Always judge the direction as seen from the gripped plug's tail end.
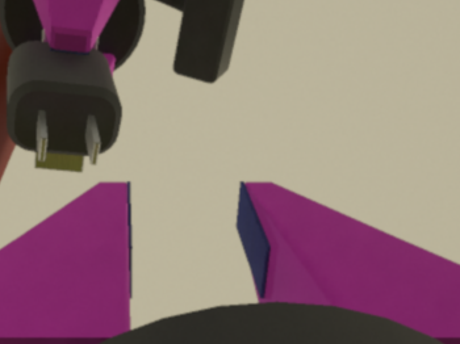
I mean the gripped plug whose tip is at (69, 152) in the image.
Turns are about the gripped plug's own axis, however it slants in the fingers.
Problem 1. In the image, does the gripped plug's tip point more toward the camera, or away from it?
Toward

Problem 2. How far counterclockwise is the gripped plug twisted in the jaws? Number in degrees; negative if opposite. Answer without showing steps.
+2.0
